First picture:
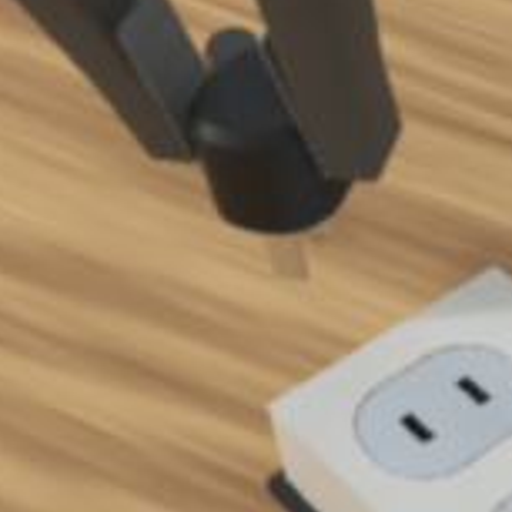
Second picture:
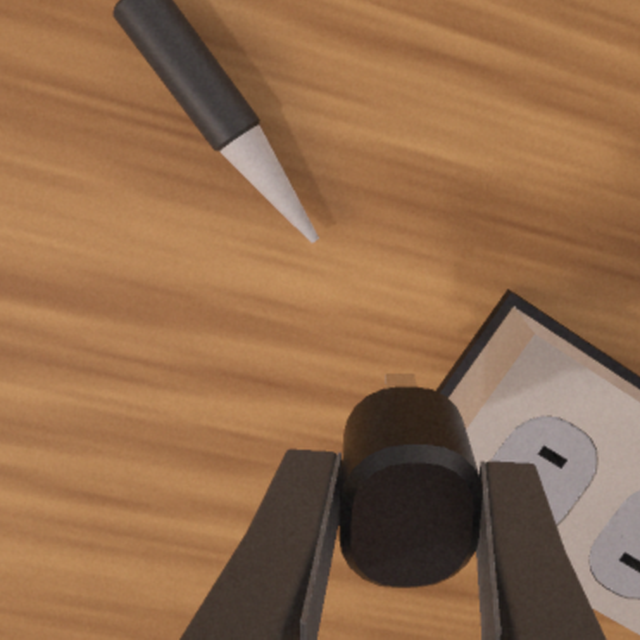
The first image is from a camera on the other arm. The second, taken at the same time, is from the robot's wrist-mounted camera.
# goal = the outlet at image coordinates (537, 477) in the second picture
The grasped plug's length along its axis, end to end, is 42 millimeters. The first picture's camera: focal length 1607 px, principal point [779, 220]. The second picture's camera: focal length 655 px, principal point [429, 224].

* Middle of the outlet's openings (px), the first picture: [445, 409]
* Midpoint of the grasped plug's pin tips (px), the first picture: [306, 253]
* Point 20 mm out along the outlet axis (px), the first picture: [434, 334]
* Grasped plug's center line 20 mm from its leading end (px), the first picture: [286, 178]
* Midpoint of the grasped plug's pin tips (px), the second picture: [398, 402]
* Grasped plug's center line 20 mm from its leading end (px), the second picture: [404, 452]
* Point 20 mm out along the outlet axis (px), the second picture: [562, 528]
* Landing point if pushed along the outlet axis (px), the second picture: [396, 387]
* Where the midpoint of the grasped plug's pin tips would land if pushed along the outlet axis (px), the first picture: [312, 283]
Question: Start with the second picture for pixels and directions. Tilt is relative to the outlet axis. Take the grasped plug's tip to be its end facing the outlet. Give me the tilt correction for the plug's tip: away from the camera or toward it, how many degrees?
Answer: Away from the camera, 2°
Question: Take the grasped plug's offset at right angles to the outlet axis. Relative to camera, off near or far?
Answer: Near
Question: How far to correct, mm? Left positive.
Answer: -25.2 mm
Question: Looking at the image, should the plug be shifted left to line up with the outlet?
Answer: No
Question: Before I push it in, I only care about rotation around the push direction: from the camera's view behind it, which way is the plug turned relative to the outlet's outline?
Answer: Counterclockwise
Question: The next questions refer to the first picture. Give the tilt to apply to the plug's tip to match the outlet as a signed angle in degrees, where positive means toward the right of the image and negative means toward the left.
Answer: -2°
